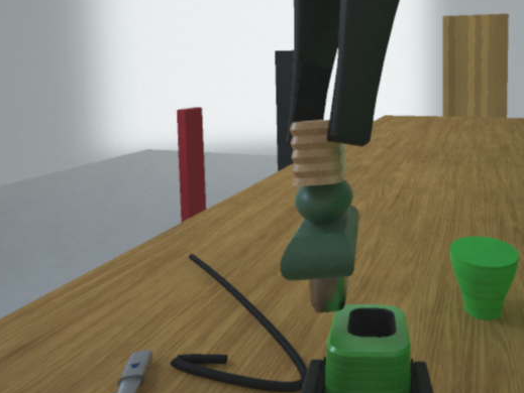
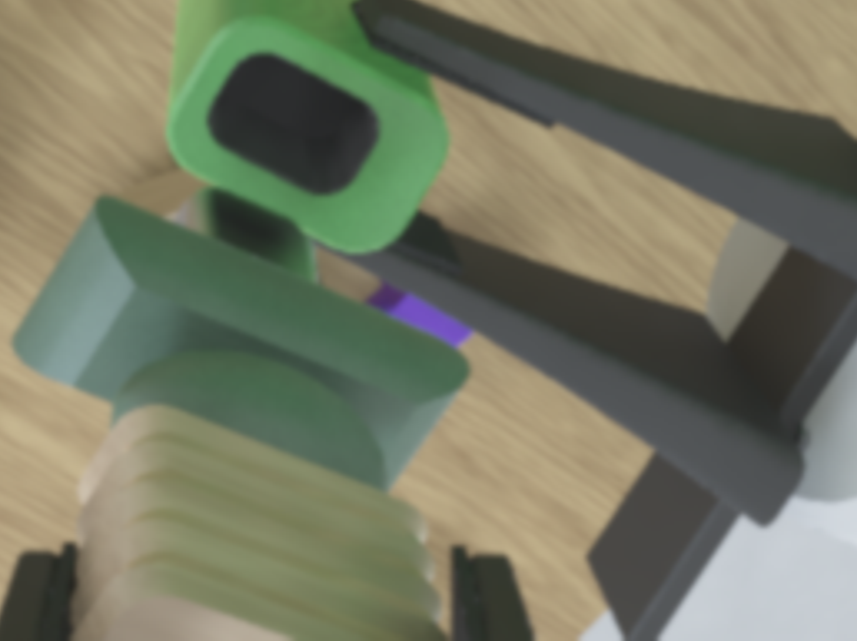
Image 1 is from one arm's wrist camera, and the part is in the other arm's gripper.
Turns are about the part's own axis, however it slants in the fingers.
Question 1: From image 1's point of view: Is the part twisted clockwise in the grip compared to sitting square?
yes
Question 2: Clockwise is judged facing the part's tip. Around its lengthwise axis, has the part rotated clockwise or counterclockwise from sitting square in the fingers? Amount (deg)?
counterclockwise, 29.4°
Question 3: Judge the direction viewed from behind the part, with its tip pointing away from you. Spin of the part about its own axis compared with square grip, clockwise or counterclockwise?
clockwise
